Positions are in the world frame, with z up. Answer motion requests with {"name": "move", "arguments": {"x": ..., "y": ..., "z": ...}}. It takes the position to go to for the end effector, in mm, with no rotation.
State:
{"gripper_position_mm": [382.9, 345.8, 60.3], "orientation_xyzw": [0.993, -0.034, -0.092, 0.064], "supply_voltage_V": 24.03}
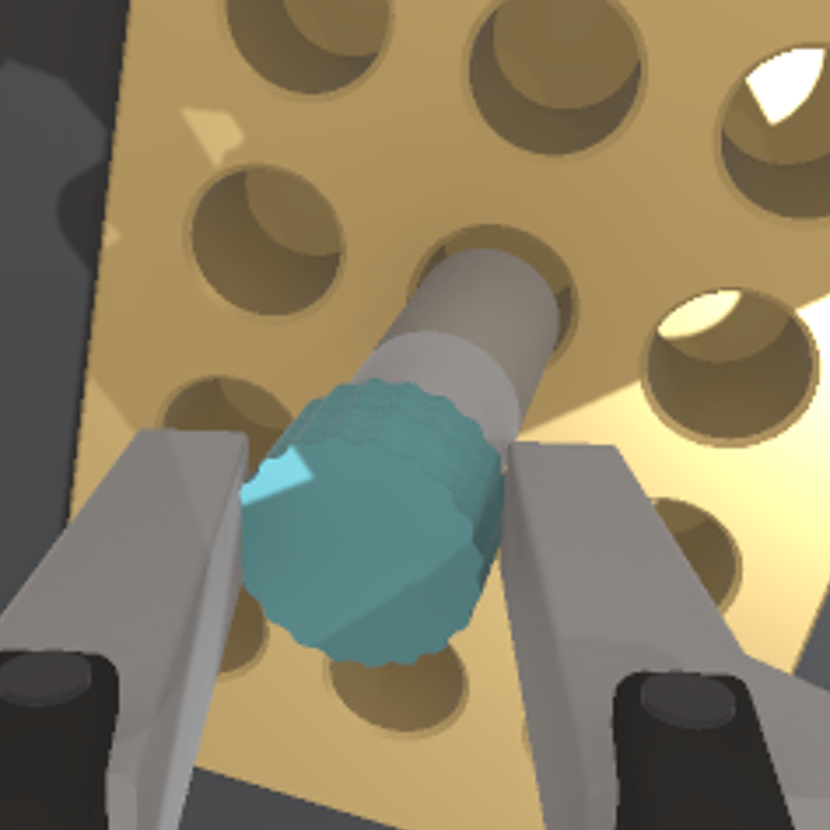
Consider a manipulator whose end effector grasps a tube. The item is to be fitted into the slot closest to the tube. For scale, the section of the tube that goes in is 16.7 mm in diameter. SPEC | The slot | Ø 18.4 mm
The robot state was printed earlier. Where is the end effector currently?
[382.9, 345.8, 60.3]
